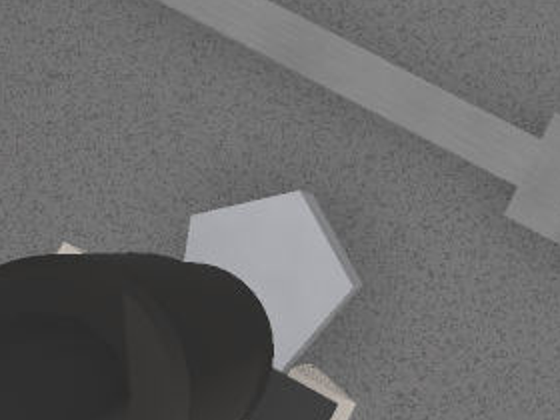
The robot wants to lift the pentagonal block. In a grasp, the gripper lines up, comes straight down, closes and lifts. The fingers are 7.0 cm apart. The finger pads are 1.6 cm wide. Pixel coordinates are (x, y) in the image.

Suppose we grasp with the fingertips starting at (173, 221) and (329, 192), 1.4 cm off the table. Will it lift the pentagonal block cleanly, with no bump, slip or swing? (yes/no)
yes
